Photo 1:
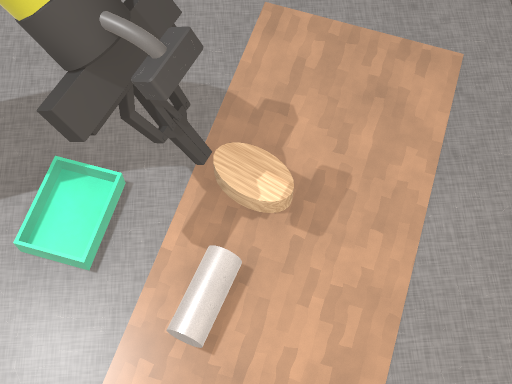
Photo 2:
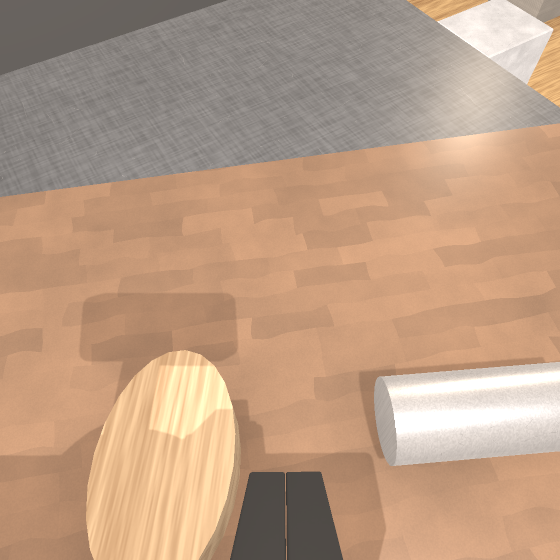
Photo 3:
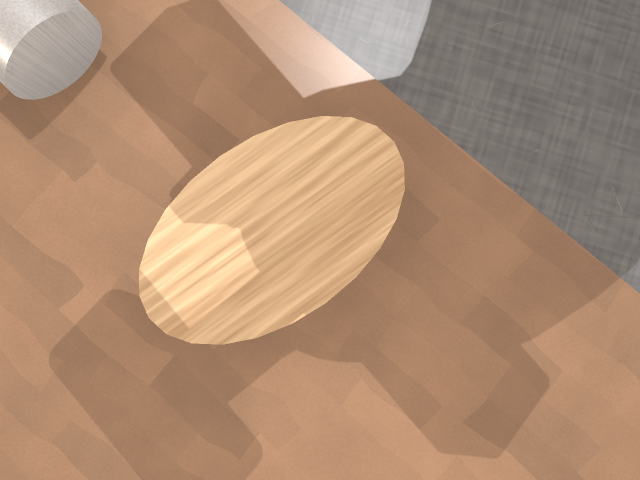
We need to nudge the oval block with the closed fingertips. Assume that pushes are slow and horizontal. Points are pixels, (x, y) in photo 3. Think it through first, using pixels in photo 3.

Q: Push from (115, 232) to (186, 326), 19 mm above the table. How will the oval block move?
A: Center of mass: (276, 232)
Looking along the push, its line passes 45 mm right of the center of mass.
Pushing on the right turns it counterclockwise.
Answer: It slides, and turns counterclockwise by about 35° (seen from above).
